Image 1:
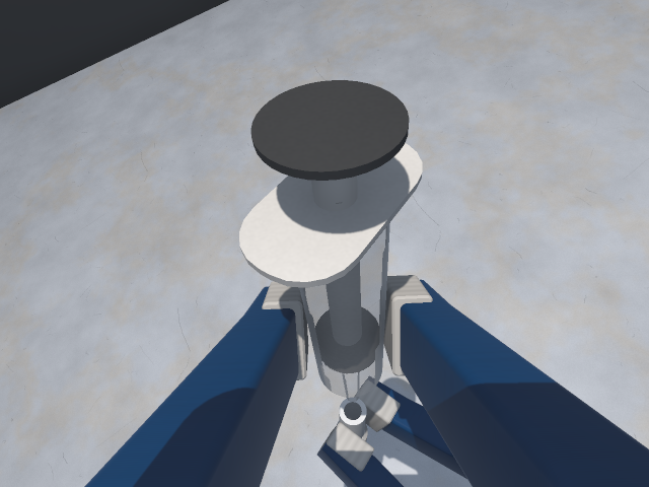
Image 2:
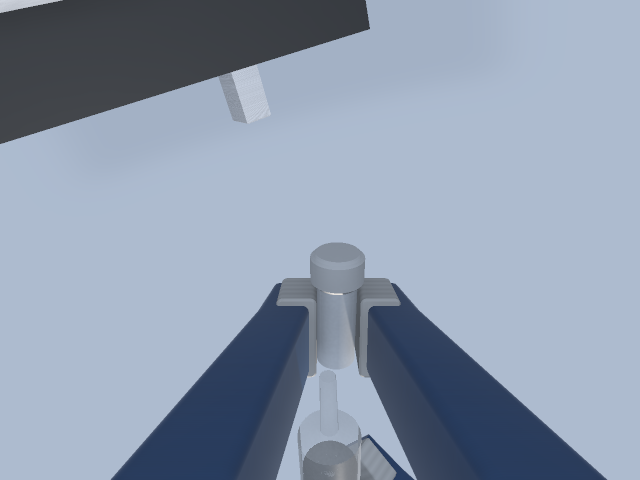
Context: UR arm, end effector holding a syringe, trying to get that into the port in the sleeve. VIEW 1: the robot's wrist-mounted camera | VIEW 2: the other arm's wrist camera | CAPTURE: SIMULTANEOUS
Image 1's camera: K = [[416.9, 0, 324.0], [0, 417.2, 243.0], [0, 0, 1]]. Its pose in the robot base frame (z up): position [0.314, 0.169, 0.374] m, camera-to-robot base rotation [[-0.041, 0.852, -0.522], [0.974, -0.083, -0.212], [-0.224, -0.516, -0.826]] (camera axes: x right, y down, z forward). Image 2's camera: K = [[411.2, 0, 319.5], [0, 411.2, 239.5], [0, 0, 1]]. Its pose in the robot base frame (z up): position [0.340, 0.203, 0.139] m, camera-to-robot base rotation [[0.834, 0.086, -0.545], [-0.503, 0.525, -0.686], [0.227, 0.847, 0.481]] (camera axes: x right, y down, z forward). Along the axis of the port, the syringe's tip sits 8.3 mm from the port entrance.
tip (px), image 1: (352, 395)
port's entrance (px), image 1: (352, 410)
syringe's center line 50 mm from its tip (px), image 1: (346, 322)
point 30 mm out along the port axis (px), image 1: (354, 376)
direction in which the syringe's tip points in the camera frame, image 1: [0.08, 0.65, 0.76]
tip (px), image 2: (327, 376)
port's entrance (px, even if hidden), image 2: (335, 356)
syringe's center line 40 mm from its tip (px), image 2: (330, 467)
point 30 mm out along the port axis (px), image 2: (333, 436)
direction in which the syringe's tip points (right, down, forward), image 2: [-0.03, -0.89, -0.46]
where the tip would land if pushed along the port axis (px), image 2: (328, 352)
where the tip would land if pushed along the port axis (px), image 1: (352, 403)
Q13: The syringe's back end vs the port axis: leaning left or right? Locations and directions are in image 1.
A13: left
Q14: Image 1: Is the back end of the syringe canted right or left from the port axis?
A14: left
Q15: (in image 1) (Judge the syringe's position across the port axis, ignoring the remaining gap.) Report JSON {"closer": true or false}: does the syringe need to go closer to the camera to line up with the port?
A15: {"closer": true}
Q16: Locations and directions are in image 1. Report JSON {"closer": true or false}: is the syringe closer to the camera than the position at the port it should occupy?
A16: {"closer": false}
